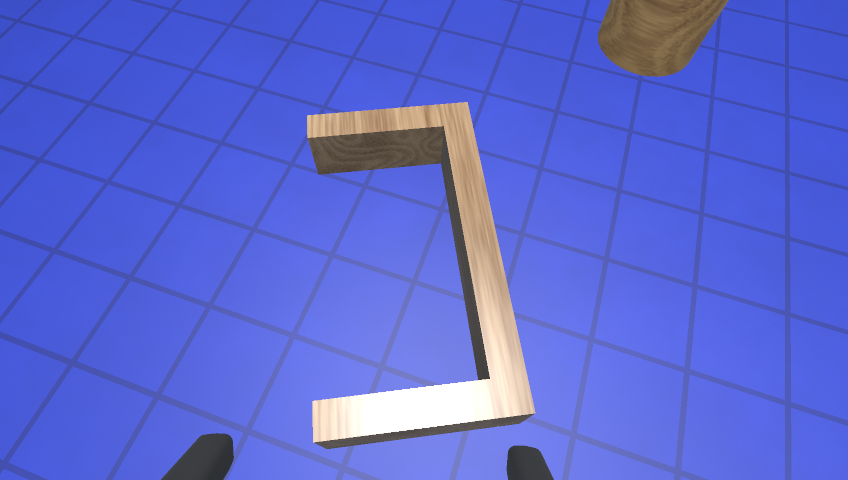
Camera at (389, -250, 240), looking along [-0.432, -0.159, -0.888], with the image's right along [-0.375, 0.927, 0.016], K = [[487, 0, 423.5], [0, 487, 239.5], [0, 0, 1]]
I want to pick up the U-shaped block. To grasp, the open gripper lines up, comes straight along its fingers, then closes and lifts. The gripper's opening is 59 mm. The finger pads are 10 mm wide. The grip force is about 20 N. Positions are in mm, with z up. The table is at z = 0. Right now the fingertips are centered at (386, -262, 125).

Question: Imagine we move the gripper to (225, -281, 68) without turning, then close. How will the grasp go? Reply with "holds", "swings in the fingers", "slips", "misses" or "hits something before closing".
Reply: misses

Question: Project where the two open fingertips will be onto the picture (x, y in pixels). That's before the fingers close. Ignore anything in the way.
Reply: (424, 97) and (550, 102)

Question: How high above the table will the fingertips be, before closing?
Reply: 68 mm

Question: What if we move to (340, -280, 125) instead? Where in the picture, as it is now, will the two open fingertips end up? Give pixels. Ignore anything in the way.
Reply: (267, 243) and (492, 252)

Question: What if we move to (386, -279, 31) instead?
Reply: (274, 450) and (424, 456)
